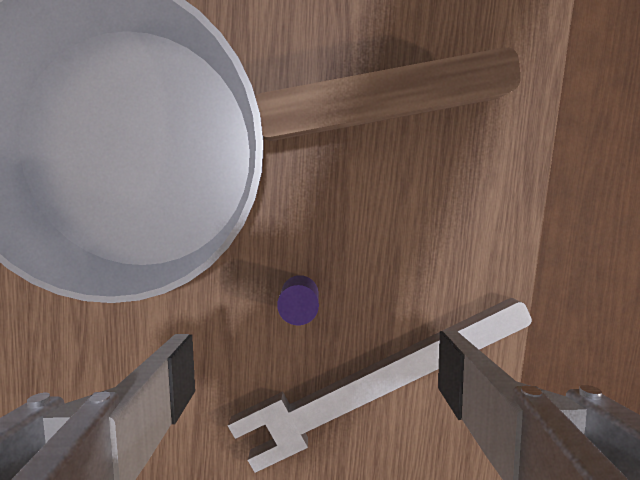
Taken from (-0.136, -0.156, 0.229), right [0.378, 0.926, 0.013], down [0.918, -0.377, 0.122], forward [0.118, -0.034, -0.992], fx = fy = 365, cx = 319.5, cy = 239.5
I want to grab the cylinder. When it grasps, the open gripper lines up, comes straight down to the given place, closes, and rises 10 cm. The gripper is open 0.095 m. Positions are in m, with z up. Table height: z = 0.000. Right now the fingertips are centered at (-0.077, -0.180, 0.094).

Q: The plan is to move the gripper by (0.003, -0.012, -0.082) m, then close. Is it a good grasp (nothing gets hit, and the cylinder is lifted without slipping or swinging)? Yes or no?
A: Yes

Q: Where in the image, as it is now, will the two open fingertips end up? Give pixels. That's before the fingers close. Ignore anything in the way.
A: (222, 312) and (377, 311)

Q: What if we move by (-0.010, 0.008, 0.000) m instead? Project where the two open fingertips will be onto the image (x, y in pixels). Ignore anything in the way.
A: (203, 332) and (449, 329)

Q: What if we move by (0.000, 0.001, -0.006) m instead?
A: (200, 355) and (434, 352)

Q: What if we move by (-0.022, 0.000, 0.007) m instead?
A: (162, 317) and (424, 314)

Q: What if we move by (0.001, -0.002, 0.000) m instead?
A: (189, 366) and (433, 363)

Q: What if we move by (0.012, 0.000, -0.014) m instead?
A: (216, 371) and (436, 368)

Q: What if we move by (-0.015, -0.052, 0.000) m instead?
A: (55, 376) and (300, 373)

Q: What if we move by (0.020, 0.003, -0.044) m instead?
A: (243, 356) and (428, 353)

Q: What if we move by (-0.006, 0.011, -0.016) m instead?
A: (224, 324) and (445, 321)
